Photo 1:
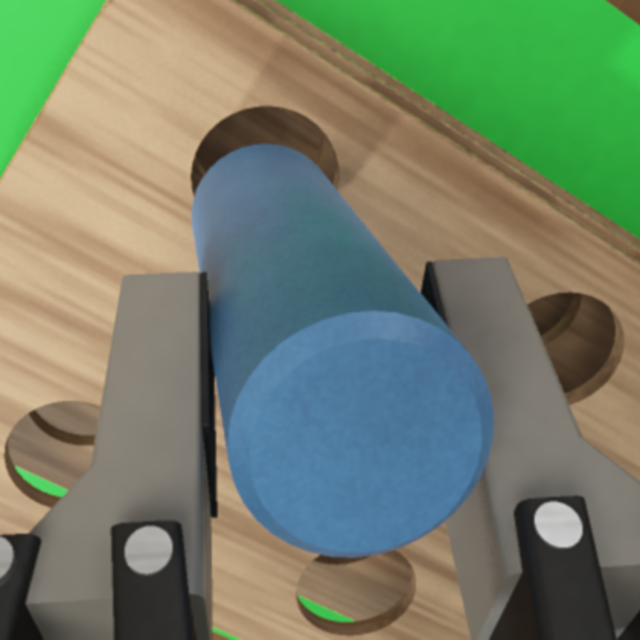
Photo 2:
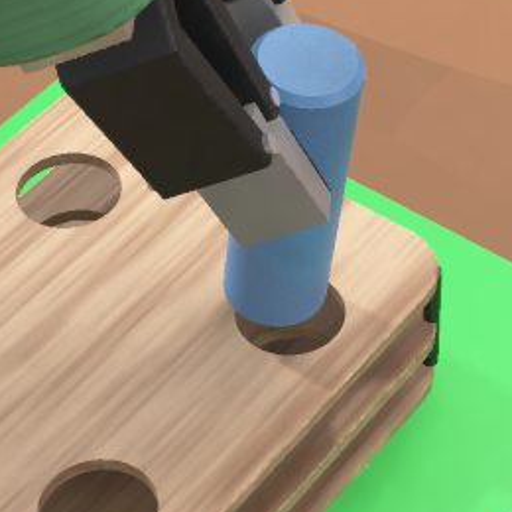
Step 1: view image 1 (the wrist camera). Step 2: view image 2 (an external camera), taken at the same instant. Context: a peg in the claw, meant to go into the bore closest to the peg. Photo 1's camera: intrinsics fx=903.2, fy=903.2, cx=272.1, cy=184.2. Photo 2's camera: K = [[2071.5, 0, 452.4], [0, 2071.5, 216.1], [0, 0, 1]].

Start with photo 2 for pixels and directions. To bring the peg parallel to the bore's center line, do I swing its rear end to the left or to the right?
left
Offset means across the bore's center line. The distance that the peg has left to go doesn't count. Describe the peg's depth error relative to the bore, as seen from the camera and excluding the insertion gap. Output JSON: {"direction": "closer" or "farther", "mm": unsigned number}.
{"direction": "farther", "mm": 1.4}
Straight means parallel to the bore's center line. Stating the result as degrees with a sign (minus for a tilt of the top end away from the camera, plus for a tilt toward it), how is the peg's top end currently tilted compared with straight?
+3.8°
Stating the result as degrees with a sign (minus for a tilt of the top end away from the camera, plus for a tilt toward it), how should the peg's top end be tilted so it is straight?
-3.8°
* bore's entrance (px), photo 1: (265, 177)
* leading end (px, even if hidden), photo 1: (262, 212)
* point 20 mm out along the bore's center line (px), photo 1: (273, 217)
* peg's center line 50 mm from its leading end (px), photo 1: (305, 309)
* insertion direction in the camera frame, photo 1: [-0.08, -0.36, 0.93]
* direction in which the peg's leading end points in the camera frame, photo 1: [-0.13, -0.24, 0.96]
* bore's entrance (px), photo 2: (290, 312)
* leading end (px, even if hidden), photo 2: (274, 289)
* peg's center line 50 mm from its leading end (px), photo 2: (292, 164)
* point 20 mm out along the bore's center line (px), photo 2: (288, 261)
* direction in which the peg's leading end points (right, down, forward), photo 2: [-0.15, 0.64, 0.75]
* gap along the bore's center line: 7.9 mm
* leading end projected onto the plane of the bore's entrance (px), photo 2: (275, 309)
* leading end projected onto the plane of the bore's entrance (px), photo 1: (260, 196)
